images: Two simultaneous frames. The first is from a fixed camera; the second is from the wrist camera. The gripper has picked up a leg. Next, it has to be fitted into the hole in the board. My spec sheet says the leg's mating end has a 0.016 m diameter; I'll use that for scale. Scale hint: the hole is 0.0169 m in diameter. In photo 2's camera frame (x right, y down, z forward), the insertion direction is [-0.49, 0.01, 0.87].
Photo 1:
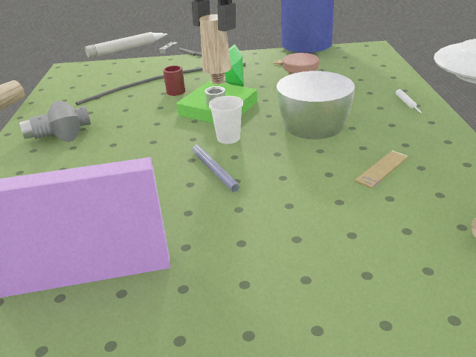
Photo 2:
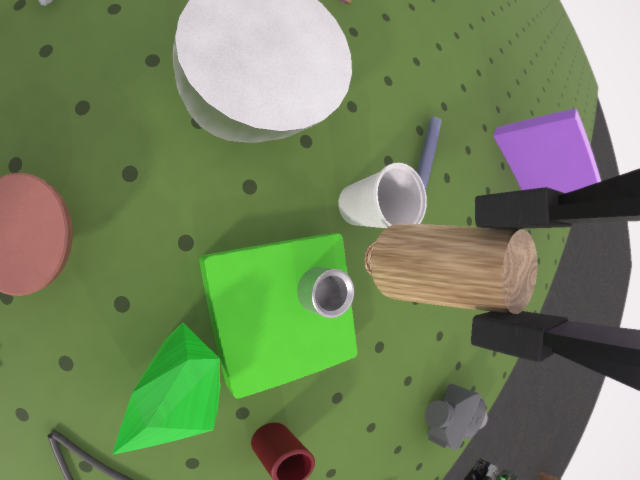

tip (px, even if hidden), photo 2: (377, 259)
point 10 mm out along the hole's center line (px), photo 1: (214, 81)
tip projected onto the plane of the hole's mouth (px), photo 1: (219, 97)
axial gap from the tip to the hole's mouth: 18 mm
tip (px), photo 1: (218, 81)
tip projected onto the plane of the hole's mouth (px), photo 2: (354, 257)

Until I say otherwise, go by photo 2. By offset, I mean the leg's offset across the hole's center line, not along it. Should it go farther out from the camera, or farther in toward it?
Farther in toward the camera, 8 mm.

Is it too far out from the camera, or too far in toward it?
Too far out from the camera, 8 mm.
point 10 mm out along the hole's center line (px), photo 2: (346, 296)
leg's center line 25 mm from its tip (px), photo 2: (419, 263)
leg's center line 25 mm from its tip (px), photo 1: (216, 59)

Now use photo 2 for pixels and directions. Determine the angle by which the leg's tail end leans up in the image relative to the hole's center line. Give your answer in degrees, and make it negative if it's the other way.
-1

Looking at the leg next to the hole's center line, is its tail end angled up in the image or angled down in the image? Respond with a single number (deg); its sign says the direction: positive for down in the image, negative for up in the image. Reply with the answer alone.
1
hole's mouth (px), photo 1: (215, 90)
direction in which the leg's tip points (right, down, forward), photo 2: [-0.49, -0.01, 0.87]
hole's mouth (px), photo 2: (334, 293)

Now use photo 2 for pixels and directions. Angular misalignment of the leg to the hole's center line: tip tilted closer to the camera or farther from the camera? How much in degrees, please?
0°

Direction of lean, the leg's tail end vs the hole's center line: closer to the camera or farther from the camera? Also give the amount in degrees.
0°

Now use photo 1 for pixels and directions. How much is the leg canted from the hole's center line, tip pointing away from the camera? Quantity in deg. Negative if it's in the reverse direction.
-1

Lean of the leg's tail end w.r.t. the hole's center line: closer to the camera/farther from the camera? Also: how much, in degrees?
1° farther

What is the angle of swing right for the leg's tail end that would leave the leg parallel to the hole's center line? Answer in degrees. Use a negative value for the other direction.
1
